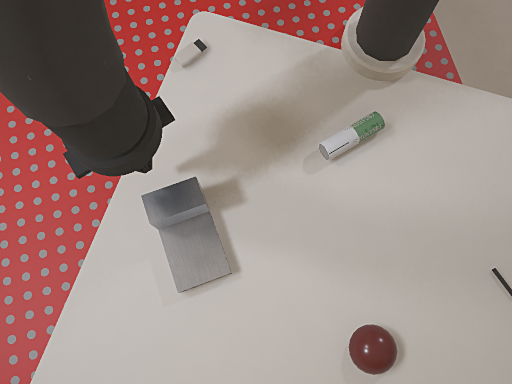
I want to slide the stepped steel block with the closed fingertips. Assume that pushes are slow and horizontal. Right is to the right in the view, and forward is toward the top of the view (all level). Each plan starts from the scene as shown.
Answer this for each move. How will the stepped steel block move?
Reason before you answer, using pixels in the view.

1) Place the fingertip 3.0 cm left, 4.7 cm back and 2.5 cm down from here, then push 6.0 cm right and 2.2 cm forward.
Center of mass: (184, 223)
Path: (120, 220) to (181, 198)
Looking along the push, its line passes 2.7 cm left of the center of mass.
Pushing on the left turns it clockwise.
Answer: It slides, and turns clockwise by about 40° (seen from above).

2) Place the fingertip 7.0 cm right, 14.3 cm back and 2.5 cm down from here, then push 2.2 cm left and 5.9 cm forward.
Center of mass: (184, 223)
Path: (218, 321) to (197, 257)
The line of the push goes through the center of mass.
That leaves almost no lever to turn it.
Answer: It slides along with almost no turn.
